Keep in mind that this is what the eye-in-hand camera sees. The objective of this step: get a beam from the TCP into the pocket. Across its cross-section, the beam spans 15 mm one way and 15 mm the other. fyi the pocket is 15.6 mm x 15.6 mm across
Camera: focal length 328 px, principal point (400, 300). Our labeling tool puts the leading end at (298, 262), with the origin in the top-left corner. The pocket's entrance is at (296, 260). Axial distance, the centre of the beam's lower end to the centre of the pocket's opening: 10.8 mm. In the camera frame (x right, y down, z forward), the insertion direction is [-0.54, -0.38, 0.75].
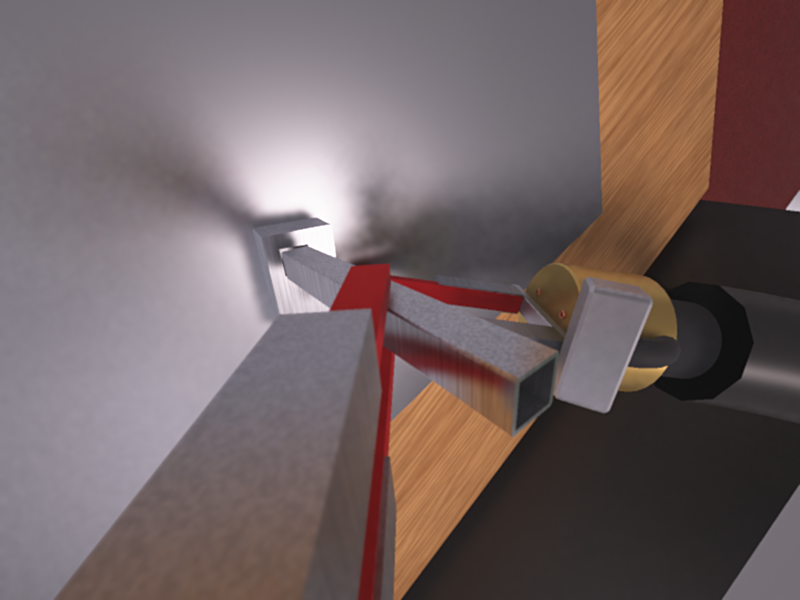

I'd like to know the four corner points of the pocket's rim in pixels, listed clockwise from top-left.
(279, 249), (308, 243), (312, 269), (285, 276)

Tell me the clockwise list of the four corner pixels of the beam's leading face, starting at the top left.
(281, 251), (309, 245), (314, 272), (287, 280)

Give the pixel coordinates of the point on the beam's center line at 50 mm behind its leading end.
(344, 287)

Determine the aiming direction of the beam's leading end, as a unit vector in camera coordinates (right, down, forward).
[-0.60, -0.29, 0.75]

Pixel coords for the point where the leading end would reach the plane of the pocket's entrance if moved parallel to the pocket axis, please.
(292, 256)

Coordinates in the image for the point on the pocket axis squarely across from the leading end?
(303, 266)

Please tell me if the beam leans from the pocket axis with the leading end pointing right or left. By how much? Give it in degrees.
Left, 4°

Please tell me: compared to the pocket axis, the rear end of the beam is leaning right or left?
Right

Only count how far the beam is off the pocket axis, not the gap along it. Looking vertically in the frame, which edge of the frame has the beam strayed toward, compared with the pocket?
The top edge

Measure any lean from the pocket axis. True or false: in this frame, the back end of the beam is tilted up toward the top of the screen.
True

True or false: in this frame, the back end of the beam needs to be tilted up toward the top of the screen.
False
